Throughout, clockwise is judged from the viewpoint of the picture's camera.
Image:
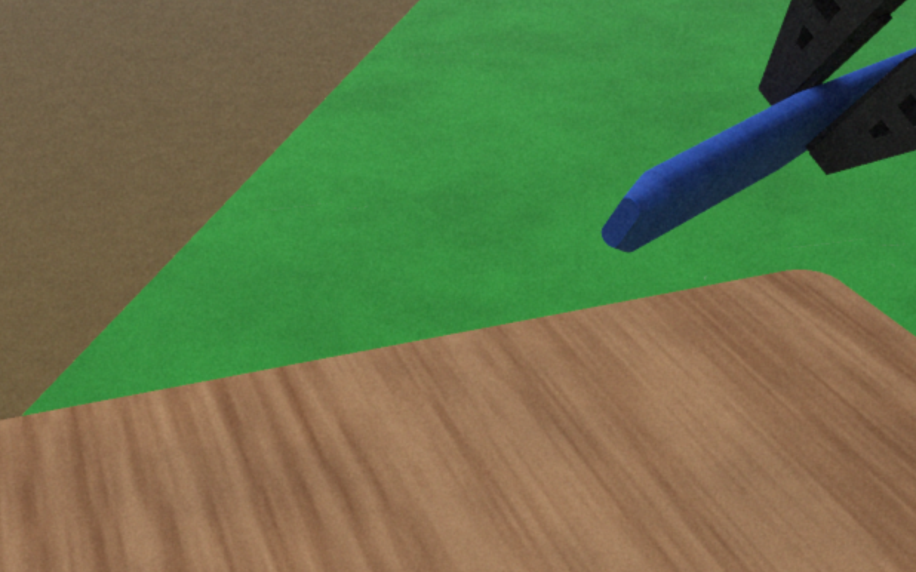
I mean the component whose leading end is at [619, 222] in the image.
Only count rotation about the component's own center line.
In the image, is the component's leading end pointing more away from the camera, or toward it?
Toward
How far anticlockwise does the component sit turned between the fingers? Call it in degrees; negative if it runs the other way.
8
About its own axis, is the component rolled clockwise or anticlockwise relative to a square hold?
Anticlockwise
